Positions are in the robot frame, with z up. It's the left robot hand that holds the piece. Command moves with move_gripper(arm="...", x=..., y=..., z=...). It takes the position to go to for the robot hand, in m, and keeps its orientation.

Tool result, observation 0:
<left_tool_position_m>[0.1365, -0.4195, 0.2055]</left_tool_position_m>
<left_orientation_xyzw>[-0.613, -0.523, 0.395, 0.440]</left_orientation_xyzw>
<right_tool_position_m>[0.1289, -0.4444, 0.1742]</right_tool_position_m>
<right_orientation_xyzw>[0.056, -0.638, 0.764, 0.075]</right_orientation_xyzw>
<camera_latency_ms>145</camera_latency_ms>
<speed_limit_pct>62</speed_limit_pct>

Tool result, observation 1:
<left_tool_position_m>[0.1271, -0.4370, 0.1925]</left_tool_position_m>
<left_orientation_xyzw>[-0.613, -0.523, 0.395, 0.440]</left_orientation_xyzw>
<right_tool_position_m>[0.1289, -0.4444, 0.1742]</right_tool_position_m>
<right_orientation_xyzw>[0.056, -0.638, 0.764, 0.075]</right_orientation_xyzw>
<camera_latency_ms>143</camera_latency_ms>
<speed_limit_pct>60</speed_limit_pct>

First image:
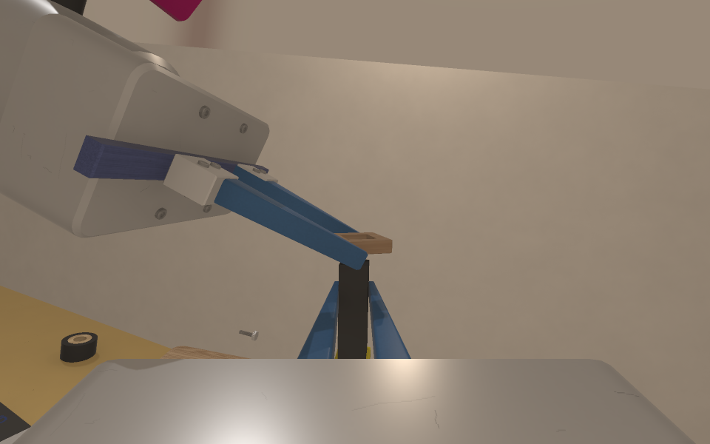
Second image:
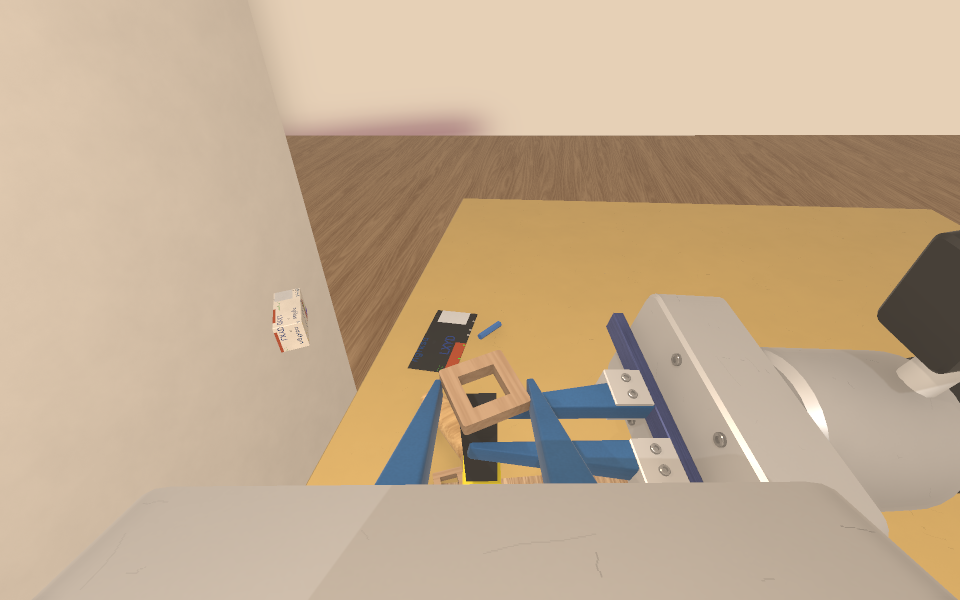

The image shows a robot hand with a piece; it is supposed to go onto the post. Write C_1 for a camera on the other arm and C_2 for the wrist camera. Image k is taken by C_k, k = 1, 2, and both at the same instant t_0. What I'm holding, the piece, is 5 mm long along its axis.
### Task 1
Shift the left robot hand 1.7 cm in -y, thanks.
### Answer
move_gripper(arm="left", x=0.1271, y=-0.4540, z=0.1925)
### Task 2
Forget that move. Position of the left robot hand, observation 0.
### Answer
[0.1365, -0.4195, 0.2055]
